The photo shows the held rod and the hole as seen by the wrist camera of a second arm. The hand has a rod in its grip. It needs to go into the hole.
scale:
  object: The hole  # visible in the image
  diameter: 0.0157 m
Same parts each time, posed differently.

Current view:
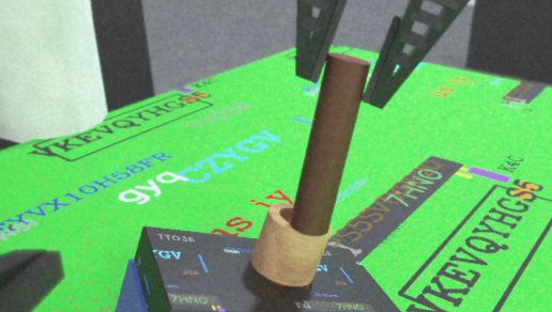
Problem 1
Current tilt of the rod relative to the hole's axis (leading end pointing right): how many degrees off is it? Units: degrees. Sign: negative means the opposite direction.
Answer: 7
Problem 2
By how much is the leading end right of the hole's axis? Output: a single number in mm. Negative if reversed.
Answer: 3.5
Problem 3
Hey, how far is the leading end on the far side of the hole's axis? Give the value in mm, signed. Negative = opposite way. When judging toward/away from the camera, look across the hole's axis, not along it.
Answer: -6.2
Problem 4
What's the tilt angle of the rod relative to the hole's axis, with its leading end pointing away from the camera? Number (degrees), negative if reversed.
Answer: 3
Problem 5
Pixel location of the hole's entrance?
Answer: (300, 218)

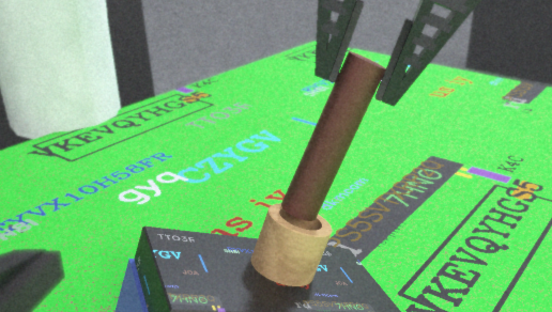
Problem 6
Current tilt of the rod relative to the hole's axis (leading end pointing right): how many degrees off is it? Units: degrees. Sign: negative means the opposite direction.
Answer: -4
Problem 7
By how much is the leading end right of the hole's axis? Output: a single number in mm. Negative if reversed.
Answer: -1.7
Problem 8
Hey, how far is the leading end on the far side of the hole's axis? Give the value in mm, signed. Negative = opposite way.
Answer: 3.9
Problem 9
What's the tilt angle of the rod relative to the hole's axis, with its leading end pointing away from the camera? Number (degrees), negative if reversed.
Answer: 0
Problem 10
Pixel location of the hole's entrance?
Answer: (300, 218)

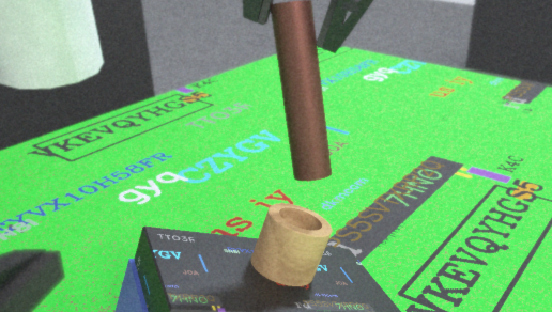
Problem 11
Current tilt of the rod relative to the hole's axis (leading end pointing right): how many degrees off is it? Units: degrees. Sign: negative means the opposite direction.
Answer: 27
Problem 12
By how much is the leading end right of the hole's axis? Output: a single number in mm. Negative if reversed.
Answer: -1.3
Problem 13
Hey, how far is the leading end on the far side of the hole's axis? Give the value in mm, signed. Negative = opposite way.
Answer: 5.2
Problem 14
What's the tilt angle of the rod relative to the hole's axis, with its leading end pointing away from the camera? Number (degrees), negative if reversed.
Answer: -1
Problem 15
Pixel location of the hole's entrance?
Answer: (300, 218)

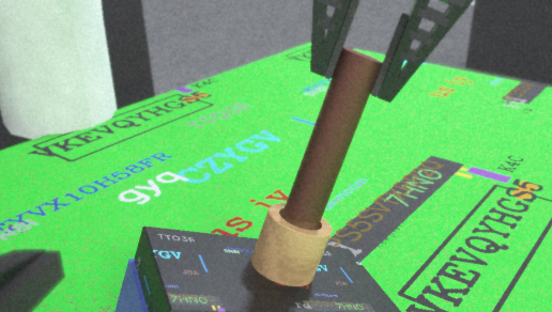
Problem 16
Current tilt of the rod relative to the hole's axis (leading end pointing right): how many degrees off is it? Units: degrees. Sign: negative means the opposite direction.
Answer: 0
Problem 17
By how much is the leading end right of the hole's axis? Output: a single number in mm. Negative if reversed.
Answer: 0.0
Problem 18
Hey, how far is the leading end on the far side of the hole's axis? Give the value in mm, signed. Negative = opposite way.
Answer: 0.0
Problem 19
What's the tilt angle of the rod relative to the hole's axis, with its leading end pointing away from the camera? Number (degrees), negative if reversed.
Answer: 0
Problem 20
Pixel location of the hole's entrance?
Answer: (300, 218)

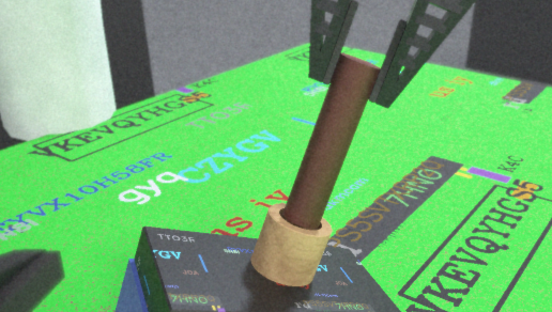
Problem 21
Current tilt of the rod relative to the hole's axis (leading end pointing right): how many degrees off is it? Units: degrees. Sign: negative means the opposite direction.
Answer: 0
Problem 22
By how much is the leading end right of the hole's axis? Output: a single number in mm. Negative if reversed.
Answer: 0.1
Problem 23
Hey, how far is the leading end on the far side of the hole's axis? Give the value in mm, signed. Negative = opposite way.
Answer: 0.0
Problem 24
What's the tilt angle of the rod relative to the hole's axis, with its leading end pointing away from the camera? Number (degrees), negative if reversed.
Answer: 0
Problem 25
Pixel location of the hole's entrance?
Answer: (300, 218)

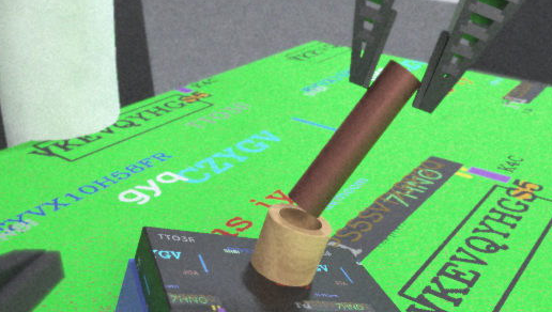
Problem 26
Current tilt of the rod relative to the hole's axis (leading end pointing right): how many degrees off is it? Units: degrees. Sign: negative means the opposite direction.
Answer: -17
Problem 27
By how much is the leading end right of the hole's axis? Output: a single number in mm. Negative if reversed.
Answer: -0.9
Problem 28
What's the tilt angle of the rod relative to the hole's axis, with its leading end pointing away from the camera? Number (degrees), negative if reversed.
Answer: -12
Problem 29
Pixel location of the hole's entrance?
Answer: (300, 218)
